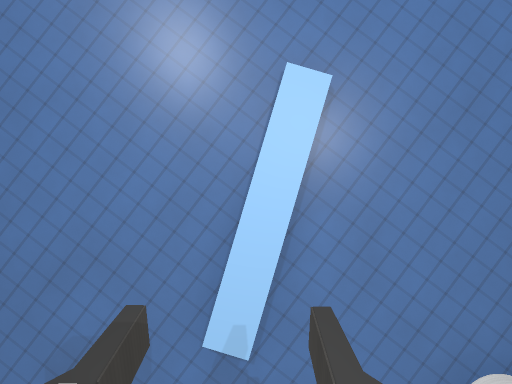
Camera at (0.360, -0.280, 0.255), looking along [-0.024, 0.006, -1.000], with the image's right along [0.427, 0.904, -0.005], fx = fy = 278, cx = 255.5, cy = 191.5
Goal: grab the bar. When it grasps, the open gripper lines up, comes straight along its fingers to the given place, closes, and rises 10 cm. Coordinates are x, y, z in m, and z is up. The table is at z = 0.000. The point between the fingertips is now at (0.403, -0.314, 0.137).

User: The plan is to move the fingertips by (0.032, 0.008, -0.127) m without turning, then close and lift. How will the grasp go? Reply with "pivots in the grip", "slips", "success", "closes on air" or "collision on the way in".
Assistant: collision on the way in
